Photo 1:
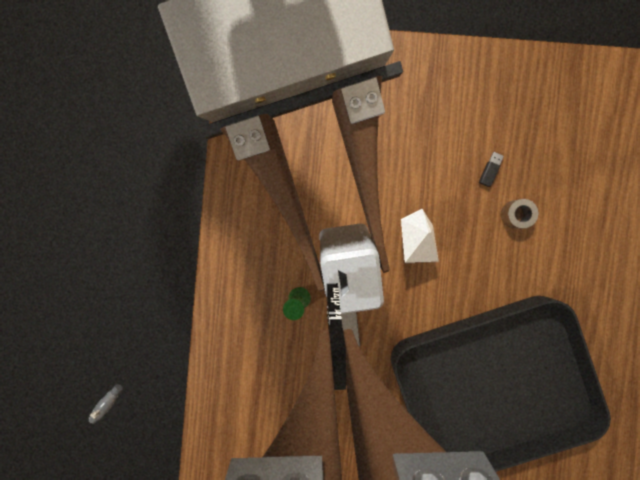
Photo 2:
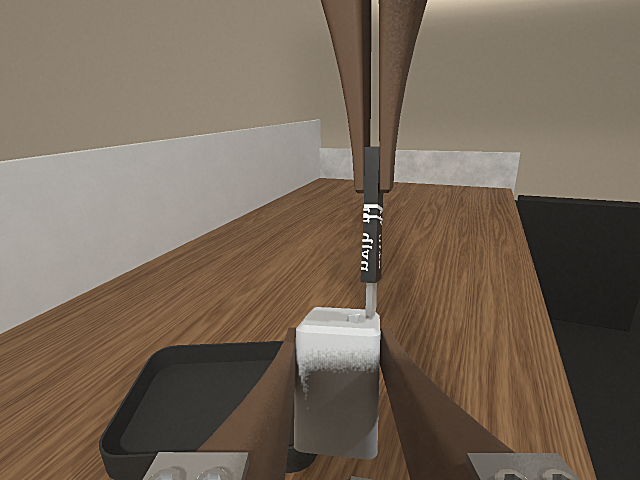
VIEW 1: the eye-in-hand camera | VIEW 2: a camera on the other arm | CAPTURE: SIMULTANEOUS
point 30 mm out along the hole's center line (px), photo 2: [354, 242]

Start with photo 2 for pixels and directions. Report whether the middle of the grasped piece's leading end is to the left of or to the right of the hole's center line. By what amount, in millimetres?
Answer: right, 6.8 mm

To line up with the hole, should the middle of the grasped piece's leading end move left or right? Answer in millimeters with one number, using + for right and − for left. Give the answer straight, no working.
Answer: -6.8
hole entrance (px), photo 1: [343, 283]
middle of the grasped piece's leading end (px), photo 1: [331, 286]
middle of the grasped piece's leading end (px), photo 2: [370, 313]
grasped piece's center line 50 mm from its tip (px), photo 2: [374, 186]
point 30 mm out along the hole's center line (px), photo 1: [348, 313]
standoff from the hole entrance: 2.4 mm
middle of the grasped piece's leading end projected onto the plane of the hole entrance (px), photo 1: [331, 284]
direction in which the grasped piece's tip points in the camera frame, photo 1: [-0.01, -0.37, 0.93]
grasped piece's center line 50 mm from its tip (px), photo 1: [336, 347]
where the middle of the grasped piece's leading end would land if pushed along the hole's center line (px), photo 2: [370, 319]
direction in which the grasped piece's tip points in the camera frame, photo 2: [-0.03, 1.00, 0.00]
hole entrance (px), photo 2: [353, 318]

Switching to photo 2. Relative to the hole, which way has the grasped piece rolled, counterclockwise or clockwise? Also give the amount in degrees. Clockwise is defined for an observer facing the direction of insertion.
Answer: clockwise, 8°

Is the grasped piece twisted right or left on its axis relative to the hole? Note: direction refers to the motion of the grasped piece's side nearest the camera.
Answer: left

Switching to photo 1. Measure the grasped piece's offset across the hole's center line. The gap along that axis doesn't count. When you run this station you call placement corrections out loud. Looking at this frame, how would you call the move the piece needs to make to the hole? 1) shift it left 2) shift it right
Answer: 2

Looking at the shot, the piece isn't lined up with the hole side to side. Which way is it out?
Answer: Left
